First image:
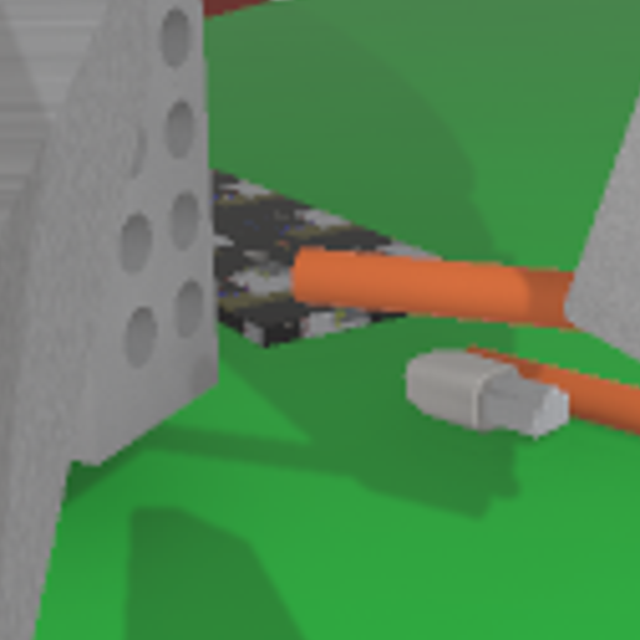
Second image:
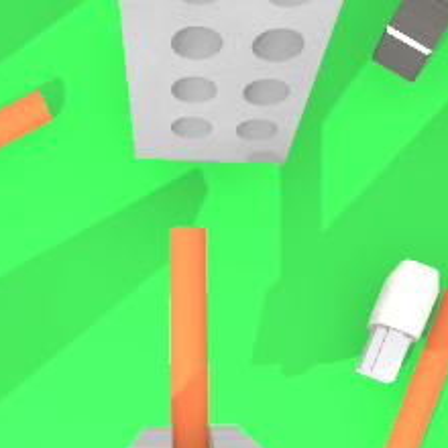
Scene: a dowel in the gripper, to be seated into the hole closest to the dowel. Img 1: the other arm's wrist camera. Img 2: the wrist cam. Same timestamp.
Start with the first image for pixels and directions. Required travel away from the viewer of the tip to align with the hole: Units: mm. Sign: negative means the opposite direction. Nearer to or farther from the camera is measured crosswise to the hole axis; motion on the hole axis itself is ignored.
-1
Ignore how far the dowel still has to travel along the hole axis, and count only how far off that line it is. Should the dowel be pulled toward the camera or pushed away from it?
pulled
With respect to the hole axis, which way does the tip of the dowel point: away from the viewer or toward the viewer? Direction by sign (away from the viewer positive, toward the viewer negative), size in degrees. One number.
-4
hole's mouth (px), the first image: (135, 243)
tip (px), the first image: (302, 275)
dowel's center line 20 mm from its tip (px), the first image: (405, 284)
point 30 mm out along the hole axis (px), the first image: (272, 258)
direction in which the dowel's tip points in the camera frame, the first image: [-0.92, -0.04, 0.38]
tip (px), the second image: (187, 232)
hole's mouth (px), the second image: (193, 90)
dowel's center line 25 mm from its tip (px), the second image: (188, 326)
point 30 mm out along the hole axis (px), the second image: (186, 205)
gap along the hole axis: 36 mm
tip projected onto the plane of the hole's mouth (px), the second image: (195, 96)
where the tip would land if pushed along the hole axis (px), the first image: (138, 257)
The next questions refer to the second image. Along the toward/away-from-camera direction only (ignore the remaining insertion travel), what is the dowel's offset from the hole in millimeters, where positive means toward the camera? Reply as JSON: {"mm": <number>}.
{"mm": -3}
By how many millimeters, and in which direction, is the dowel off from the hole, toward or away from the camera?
3 mm away from the camera
